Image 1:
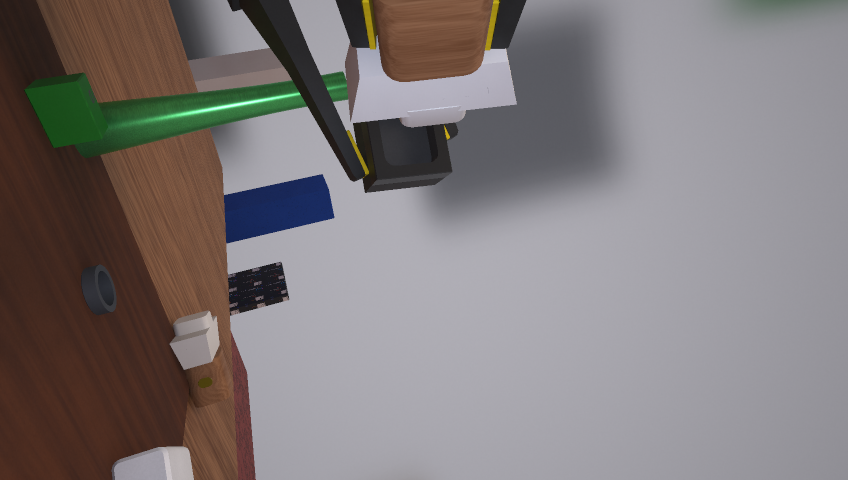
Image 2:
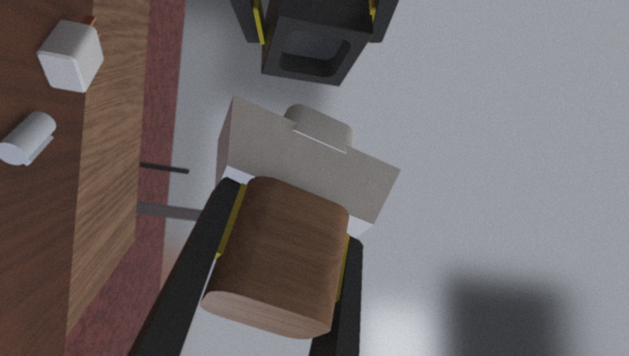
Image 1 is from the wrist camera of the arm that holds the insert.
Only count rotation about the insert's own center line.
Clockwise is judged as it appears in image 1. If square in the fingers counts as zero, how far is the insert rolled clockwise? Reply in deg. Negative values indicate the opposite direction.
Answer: -8

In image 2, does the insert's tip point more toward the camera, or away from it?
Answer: Away

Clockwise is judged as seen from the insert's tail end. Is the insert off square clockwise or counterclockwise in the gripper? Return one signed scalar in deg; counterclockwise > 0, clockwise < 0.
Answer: 8

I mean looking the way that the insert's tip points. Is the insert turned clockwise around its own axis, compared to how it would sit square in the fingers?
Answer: No

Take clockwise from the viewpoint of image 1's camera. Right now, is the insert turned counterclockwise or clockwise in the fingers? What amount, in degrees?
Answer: 8° counterclockwise
